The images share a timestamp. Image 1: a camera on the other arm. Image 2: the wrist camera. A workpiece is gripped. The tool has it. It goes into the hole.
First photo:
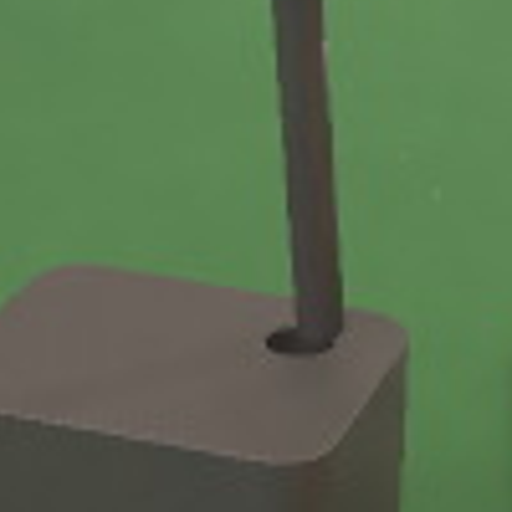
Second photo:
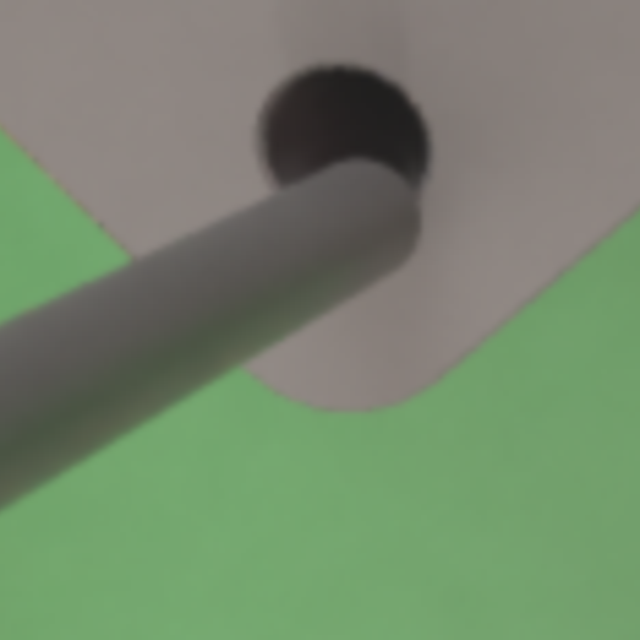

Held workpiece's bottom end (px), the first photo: (320, 327)
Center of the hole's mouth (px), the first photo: (299, 340)
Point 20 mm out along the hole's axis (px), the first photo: (304, 187)
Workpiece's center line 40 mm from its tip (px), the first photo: (299, 33)
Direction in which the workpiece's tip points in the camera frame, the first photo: [0.05, 0.90, 0.43]
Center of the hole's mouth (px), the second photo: (344, 147)
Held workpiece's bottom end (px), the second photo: (361, 220)
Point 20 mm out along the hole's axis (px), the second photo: (194, 297)
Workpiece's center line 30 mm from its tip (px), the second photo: (72, 376)
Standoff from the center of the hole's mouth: 0.6 mm
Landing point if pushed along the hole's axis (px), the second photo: (364, 216)
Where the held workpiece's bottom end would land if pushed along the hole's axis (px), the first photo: (320, 332)
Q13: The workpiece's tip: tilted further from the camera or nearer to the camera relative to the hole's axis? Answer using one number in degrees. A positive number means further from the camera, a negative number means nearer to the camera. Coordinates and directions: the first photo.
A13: 7
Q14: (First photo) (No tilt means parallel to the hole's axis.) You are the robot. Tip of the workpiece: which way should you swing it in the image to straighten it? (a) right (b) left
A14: b
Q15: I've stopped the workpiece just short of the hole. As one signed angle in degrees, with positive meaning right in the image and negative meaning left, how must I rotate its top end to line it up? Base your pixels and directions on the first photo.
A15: 5°
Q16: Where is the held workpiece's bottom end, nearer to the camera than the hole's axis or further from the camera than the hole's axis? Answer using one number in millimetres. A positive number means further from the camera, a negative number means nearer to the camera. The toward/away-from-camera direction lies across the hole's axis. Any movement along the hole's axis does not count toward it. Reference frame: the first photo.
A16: 2.5
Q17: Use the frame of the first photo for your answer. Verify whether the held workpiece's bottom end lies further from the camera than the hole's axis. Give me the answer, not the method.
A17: Yes
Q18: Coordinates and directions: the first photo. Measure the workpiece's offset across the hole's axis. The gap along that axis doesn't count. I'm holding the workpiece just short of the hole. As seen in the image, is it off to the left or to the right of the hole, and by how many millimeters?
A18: To the right, 2.6 mm
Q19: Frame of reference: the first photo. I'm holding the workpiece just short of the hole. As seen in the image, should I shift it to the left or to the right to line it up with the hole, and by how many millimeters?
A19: To the left, 2.6 mm
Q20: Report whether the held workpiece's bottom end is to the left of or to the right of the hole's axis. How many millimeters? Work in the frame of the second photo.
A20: Right, 0.8 mm
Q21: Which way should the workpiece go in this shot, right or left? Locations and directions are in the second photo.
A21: It should go left.
